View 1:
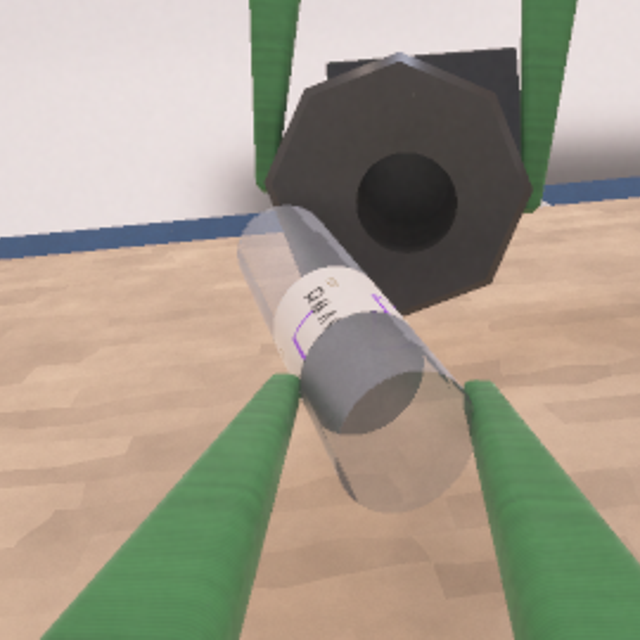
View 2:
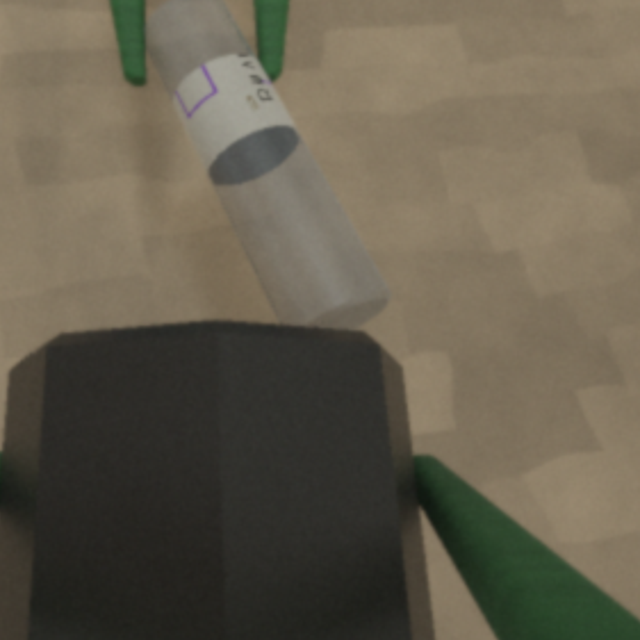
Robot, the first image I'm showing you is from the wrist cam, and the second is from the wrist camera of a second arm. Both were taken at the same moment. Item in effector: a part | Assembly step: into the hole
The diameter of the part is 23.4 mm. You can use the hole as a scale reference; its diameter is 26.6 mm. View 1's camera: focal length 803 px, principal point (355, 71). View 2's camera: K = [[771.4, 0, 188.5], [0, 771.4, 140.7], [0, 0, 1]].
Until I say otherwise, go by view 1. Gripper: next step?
Tilt the part's tail end 22 degrees to the left and 7 degrees toward the top of the picture, pivoting on its tip. Shift the part 31.6 mm to the right and 10.5 mm toward the top of the picture. Then slide it straight in.

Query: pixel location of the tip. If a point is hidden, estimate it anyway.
(282, 248)

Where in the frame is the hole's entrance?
(406, 202)

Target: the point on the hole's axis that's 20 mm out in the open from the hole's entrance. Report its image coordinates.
(406, 217)

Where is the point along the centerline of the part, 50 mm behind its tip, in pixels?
(339, 336)

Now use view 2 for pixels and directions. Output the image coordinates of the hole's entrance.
(192, 359)

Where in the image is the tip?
(342, 323)

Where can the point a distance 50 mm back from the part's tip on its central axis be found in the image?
(242, 133)

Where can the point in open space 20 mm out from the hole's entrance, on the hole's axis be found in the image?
(191, 255)

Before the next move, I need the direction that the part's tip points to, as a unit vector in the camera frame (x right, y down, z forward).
[0.38, 0.79, -0.48]

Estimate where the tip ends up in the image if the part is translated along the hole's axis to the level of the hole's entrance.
(346, 366)

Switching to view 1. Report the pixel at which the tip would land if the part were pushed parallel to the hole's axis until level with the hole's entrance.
(287, 241)
